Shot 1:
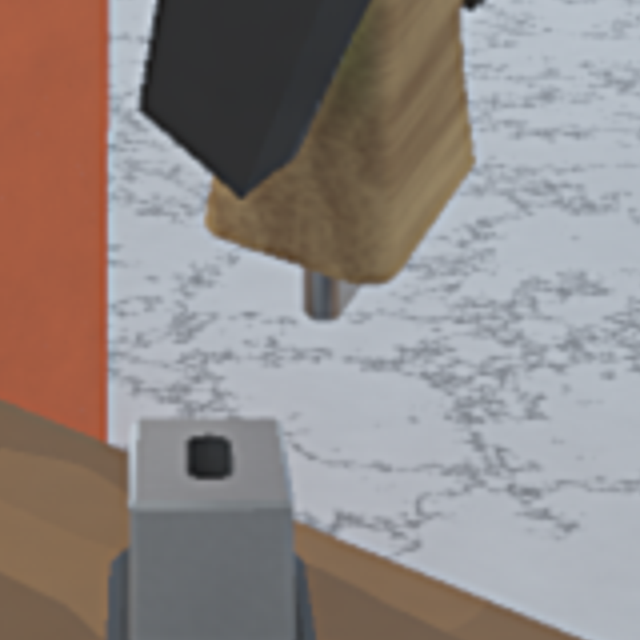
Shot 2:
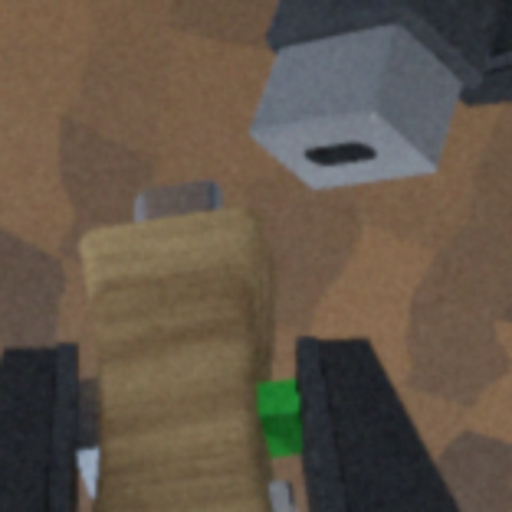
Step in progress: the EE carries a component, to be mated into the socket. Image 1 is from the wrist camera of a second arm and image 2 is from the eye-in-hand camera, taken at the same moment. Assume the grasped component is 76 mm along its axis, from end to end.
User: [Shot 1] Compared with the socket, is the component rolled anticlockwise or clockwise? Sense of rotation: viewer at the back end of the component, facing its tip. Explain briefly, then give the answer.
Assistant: Across its tip, its midline runs from (320, 281) to (357, 294)
Matched to the socket, that would run from (318, 288) to (359, 287)
So it's rolled about 30° clockwise
Answer: Clockwise
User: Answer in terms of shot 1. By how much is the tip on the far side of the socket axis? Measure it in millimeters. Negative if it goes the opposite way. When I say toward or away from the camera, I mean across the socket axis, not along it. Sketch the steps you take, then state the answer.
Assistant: Shot 1: tip at (338, 287), socket at (209, 457)
Shot 2: tip at (179, 194), socket at (340, 154)
Let g be the gap along the axis, d the offset away from shot 1's camera, and s the offset to the right in shot 1
s ≈ 7.8 mm
In shot 1 it looks 10.5 mm out along the axis: 0.93 g + 0.37 d - 0.01 s = 10.5
In shot 2 it looks -11.6 mm across the axis (right is positive): -0.71 d - 0.71 s = -11.6
Solving: g = 8.0 mm, d = 8.5 mm
Answer: 8.5
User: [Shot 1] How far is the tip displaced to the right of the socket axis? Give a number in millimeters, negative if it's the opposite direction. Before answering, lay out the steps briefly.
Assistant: Tip at (338, 287), socket at (209, 457)
Gap along the axis ≈ 8.1 mm
Pushed straight in, it lands at (336, 409)
Its miss has a component of 126.9 px to the right
Scale that way ≈ 16.21 px/mm
Offset = 126.9 / 16.21 = 7.8 mm
Answer: 7.8
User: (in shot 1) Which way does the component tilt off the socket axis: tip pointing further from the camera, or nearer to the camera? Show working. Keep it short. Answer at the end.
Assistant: If it were straight, the component would be seen about 73° from end-on
It's seen about 47° from end-on
Its back end leans 73 - 47 = 26° nearer to the camera, so its tip points further from the camera
Answer: Further
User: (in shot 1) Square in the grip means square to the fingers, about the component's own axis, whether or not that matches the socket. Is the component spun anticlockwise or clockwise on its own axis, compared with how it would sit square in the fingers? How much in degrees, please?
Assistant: Anticlockwise, 11°
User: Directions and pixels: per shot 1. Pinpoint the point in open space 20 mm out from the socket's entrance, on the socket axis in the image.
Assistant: (208, 131)
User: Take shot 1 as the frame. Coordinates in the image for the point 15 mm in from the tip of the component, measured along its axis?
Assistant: (343, 96)
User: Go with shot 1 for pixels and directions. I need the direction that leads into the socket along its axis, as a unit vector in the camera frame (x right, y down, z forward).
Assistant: [0.01, 0.95, 0.31]
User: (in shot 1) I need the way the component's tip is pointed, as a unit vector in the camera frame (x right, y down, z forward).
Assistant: [0.03, 0.73, 0.69]
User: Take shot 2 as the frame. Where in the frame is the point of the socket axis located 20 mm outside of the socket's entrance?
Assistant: (269, 365)
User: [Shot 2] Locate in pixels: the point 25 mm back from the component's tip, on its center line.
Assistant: (187, 445)
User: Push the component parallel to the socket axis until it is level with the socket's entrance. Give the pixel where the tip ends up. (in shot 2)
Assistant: (209, 114)
